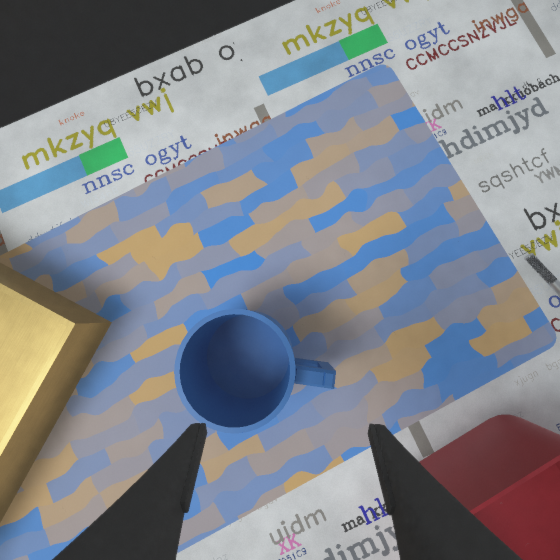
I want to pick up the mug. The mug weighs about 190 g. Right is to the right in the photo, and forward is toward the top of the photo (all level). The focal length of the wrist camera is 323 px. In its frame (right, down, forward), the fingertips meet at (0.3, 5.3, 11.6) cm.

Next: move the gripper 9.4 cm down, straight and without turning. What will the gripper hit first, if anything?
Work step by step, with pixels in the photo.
Path of the gripper's tip: (287, 427) to (286, 377)
Height above the table: 16.4 cm to 7.0 cm
Nothing is in the way.
Answer: Nothing
